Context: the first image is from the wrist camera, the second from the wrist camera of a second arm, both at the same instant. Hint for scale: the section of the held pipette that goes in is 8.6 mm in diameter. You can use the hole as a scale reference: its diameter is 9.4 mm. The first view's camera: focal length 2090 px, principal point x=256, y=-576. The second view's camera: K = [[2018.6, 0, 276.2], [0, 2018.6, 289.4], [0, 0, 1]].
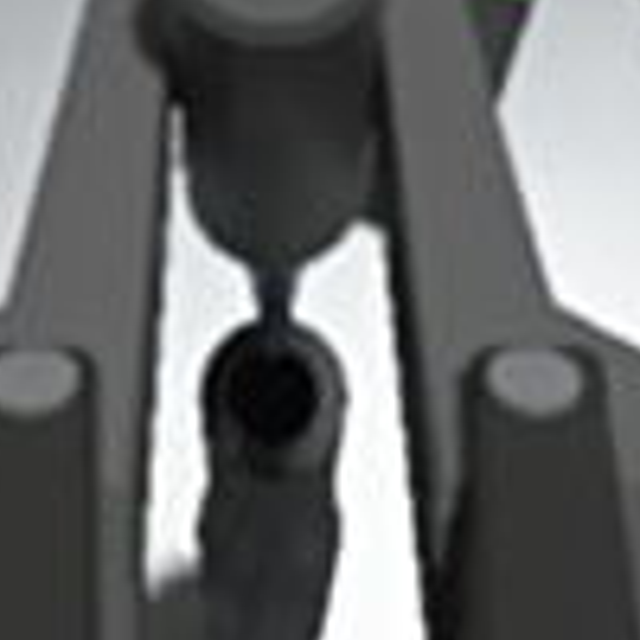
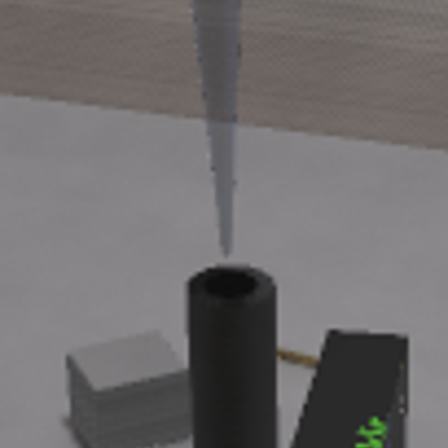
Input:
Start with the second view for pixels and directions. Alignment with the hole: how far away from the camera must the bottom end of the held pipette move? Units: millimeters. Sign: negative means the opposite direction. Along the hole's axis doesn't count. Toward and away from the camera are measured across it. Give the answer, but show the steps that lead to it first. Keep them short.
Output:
Tip at x=226, y=253, hole at x=230, y=284
Gap along the axis ≈ 4.2 mm
Pushed straight in, it lands at x=227, y=275
Its miss has a component of 9.5 px away from the camera
Scale that way ≈ 2.73 px/mm
Offset = 9.5 / 2.73 = 3.5 mm
Final answer: -3.5

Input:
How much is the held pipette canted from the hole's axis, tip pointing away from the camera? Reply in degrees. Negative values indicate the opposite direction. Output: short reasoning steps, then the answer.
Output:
If it were straight, the held pipette would be seen about 63° from end-on
It's seen about 64° from end-on
Its top leans 64 - 63 = 1° away from the camera, so its tip points towards the camera
Final answer: -1
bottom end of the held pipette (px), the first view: x=274, y=347
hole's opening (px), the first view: x=273, y=395
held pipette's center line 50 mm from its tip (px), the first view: x=274, y=180
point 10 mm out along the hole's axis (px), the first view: x=274, y=371
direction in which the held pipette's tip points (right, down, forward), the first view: [0.01, 0.61, 0.79]
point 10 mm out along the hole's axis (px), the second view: x=229, y=232
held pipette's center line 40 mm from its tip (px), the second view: x=217, y=33
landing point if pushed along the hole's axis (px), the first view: x=274, y=357
